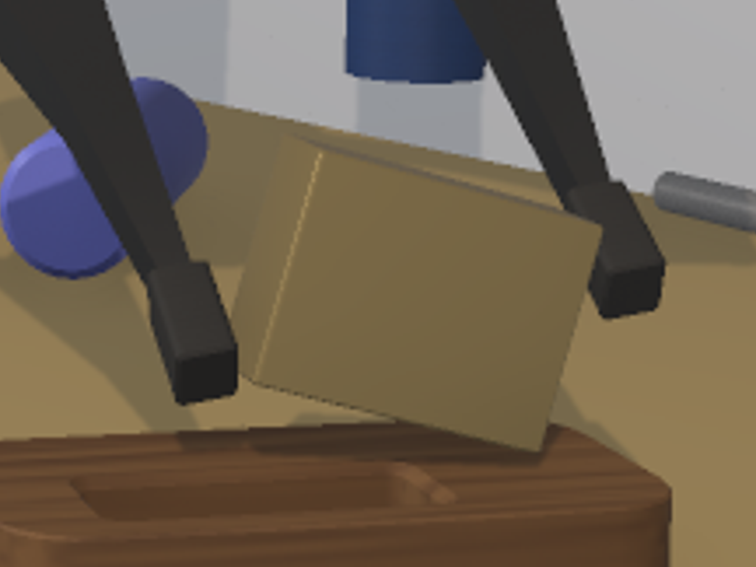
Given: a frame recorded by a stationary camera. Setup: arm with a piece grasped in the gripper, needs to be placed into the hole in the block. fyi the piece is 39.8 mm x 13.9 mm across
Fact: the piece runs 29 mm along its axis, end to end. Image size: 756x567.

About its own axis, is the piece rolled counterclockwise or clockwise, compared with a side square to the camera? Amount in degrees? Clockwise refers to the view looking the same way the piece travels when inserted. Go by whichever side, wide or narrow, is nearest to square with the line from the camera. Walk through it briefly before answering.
Across its leading end, its midline runs from (234, 371) to (516, 440)
Square to the camera, that would run from (225, 358) to (533, 455)
So it's rolled about 26° counterclockwise
Final answer: Counterclockwise, 26°

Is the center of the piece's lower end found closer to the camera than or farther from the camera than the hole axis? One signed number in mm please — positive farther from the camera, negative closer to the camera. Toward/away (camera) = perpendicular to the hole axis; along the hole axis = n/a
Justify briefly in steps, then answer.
Leading end at (378, 406), hole at (262, 489)
Gap along the axis ≈ 7.9 mm
Pushed straight in, it lands at (375, 469)
Its miss has a component of 26.1 px farther from the camera
Scale that way ≈ 2.23 px/mm
Offset = 26.1 / 2.23 = 11.7 mm
Final answer: 11.7

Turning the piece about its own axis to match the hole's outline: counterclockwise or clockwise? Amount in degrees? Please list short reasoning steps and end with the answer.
Across its leading end, its midline runs from (234, 371) to (516, 440)
Matched to the hole, that would run from (233, 370) to (517, 441)
So it's rolled about 1° counterclockwise
Final answer: Clockwise, 1°

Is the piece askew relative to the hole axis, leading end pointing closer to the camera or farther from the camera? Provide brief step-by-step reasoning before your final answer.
If it were straight, the piece would be seen about 76° from end-on
It's seen about 82° from end-on
Its top leans 82 - 76 = 6° farther from the camera, so its leading end points closer to the camera
Final answer: Closer

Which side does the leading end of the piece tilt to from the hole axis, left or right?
Left

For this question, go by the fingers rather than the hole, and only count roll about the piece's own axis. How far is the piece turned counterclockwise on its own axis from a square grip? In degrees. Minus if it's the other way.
7

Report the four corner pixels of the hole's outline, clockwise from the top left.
(75, 479), (399, 462), (451, 499), (113, 519)

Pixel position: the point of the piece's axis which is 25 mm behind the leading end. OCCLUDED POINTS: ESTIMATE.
(433, 213)

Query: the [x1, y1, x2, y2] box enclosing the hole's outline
[75, 462, 451, 519]

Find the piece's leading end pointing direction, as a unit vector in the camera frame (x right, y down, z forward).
[-0.28, 0.96, -0.03]

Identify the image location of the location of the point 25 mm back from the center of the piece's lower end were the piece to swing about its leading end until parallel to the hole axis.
(384, 207)
